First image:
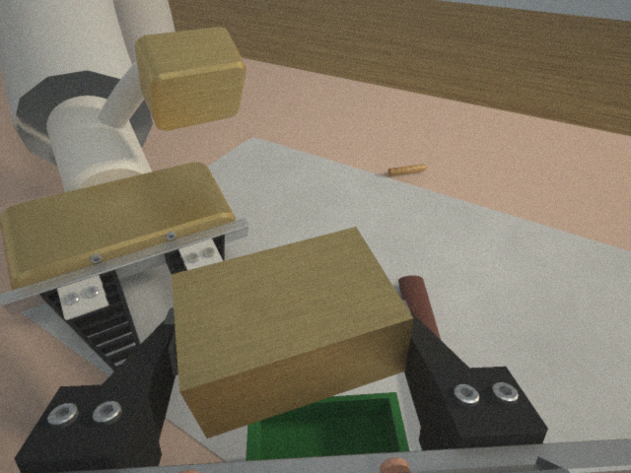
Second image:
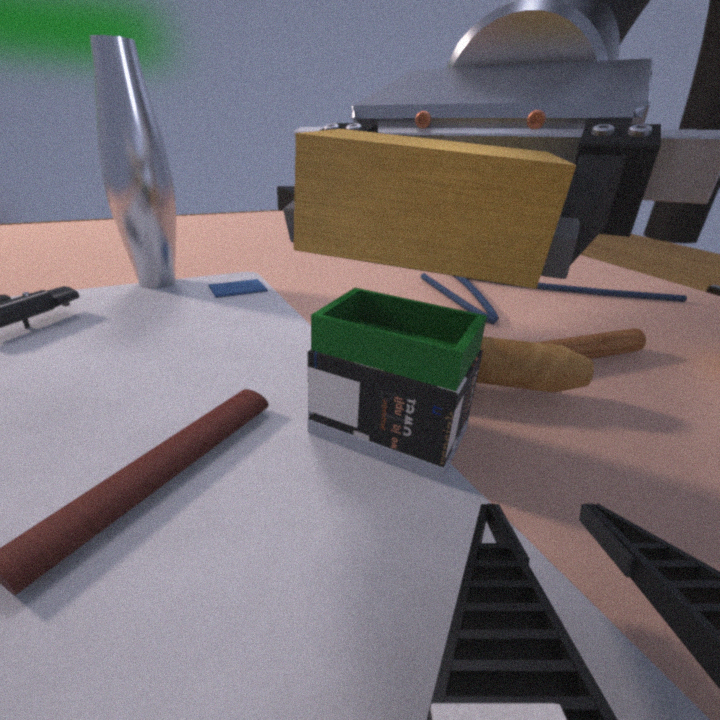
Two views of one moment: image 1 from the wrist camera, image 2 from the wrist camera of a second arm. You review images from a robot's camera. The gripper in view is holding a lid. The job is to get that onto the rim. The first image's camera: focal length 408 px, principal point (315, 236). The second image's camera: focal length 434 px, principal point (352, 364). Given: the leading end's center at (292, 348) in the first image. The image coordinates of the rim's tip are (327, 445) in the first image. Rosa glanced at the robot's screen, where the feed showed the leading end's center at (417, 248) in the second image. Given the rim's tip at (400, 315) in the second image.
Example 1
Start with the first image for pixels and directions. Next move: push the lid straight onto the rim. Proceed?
No. Tilt the lid's tail end 3.0 degrees to the right, pivoting on its leading end. Turn it 14.0 degrees clockwise, as seen from its tail end. Shift the lid 9.2 mm to the right and 17.4 mm toward the viewer. Then guide it straight on.
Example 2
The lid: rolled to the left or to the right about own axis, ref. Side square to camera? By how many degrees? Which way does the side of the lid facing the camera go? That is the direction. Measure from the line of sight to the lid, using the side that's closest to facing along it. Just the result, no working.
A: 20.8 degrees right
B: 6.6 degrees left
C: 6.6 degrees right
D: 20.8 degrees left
C
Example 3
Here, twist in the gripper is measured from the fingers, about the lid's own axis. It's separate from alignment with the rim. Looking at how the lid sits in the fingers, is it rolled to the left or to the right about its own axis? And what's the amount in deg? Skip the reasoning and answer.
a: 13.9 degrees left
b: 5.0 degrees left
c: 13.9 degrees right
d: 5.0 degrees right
c
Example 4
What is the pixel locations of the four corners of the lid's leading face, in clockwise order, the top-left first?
(194, 327), (355, 280), (404, 372), (207, 439)
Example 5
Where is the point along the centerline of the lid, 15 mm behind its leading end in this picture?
(287, 316)
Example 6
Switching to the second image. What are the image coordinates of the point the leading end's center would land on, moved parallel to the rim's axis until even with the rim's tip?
(407, 342)
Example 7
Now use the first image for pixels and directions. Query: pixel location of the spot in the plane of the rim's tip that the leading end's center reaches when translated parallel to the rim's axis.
(296, 393)
